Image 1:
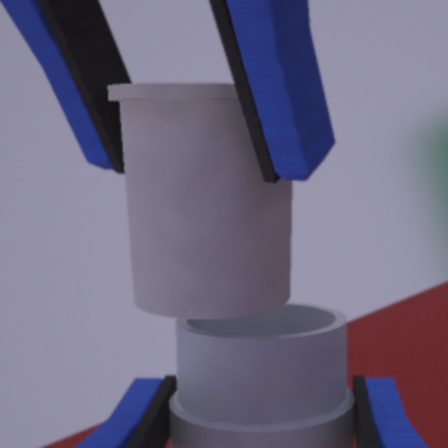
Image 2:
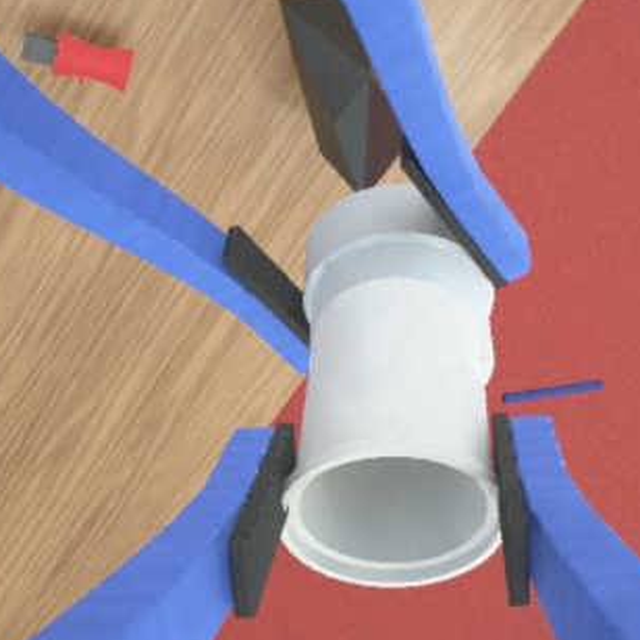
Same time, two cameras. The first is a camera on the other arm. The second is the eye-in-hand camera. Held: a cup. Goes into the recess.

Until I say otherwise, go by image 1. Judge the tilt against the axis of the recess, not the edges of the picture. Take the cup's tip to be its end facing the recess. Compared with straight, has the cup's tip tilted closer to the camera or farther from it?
Farther from the camera.

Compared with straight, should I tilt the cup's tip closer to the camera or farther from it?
Closer to the camera.

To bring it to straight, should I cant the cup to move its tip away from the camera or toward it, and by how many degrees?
Tip toward the camera, 4°

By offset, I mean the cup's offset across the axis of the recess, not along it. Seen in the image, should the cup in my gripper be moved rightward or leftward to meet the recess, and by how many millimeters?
Rightward, 8 mm

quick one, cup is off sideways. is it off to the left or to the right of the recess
to the left

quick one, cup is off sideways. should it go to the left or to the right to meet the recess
to the right

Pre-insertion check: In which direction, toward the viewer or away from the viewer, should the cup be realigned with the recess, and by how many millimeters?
Away from the viewer, 11 mm

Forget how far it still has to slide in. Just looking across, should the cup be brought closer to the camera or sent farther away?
farther away

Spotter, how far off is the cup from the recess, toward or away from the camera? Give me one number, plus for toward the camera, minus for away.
+11 mm
